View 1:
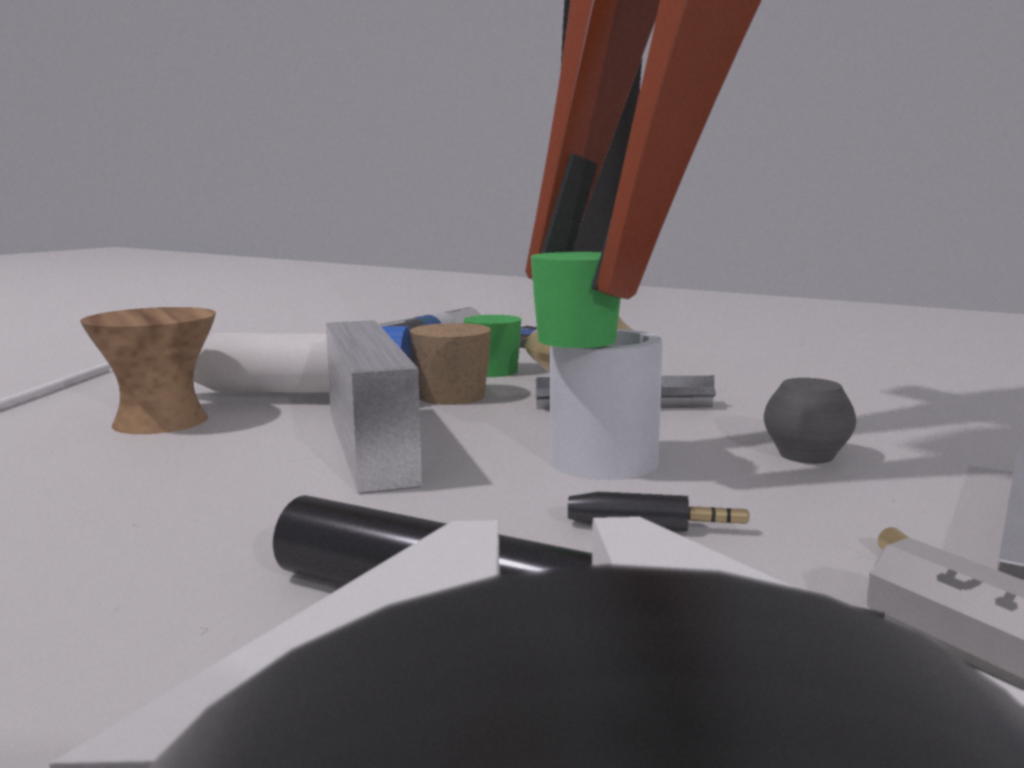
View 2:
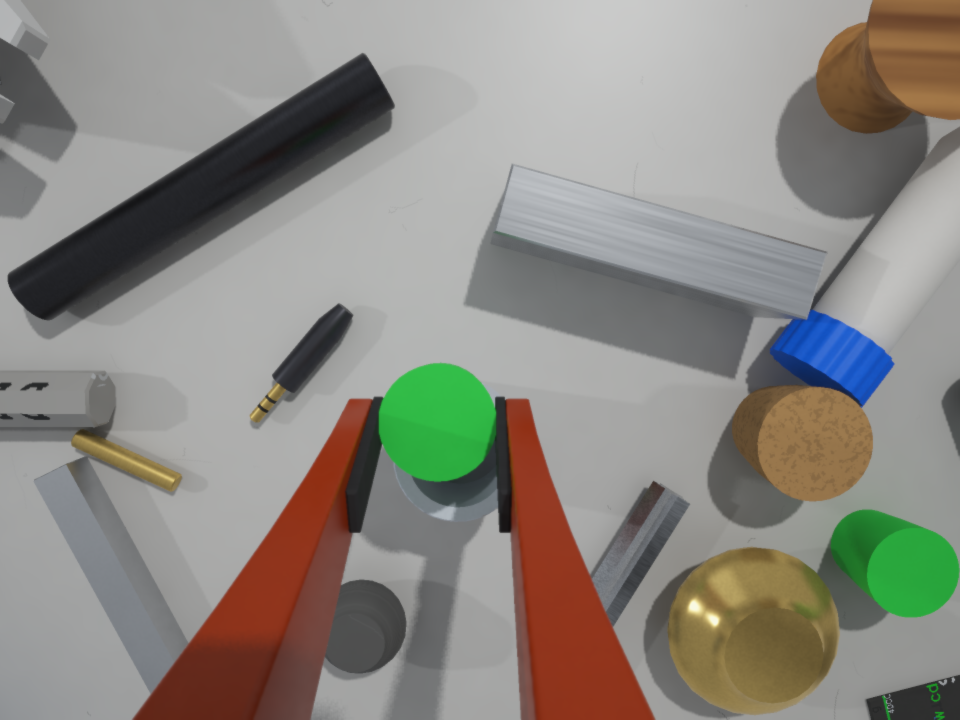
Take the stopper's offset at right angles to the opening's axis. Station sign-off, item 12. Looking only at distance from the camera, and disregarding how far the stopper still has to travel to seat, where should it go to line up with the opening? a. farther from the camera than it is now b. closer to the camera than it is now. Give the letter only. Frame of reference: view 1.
a
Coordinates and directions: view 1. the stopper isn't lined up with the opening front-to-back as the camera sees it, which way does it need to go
back, away from the camera
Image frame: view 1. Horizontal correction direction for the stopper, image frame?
right
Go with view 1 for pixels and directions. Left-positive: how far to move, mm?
-8.1 mm
